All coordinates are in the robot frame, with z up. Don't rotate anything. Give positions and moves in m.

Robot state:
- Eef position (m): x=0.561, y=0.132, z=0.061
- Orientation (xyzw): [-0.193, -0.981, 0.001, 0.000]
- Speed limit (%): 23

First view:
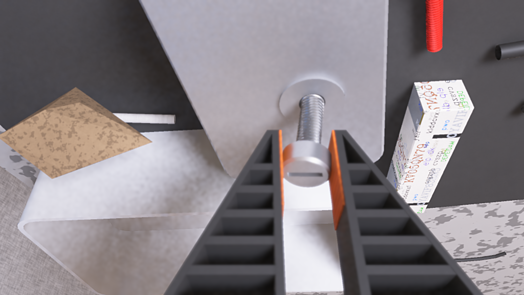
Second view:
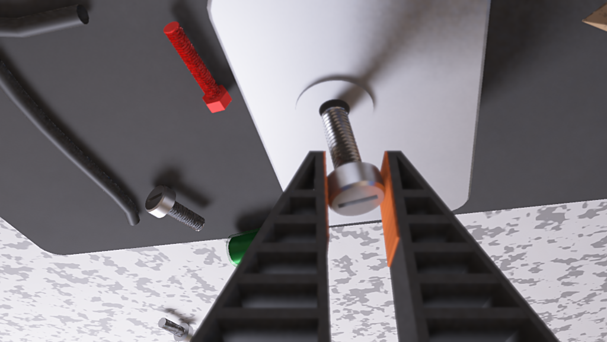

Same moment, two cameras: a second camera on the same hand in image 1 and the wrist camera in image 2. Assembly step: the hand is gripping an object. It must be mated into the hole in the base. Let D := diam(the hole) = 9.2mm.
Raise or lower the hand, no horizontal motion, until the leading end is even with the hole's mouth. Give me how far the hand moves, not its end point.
x=0.000, y=0.000, z=-0.001
